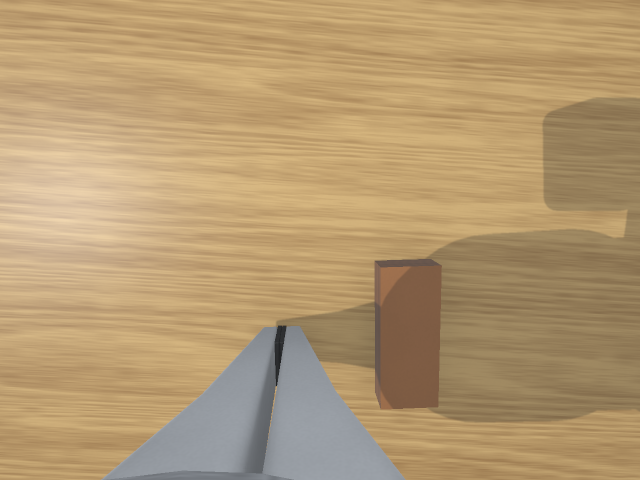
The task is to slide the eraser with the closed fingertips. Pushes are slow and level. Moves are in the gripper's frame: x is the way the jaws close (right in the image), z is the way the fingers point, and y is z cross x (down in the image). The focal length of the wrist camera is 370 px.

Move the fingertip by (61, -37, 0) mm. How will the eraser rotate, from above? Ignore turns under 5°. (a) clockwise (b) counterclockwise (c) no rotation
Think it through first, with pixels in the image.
The push goes from (282, 345) to (438, 249).
In the image, it goes mostly right.
The center of mass is at (406, 333).
The push's line passes above the center of mass.
Pushing right, above the center of mass, turns it clockwise.
Answer: a

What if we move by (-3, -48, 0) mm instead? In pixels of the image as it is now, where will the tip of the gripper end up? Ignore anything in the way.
(269, 224)

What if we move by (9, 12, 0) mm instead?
(305, 372)

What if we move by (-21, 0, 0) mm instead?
(229, 346)

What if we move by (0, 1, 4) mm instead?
(283, 343)

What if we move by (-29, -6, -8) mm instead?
(202, 341)
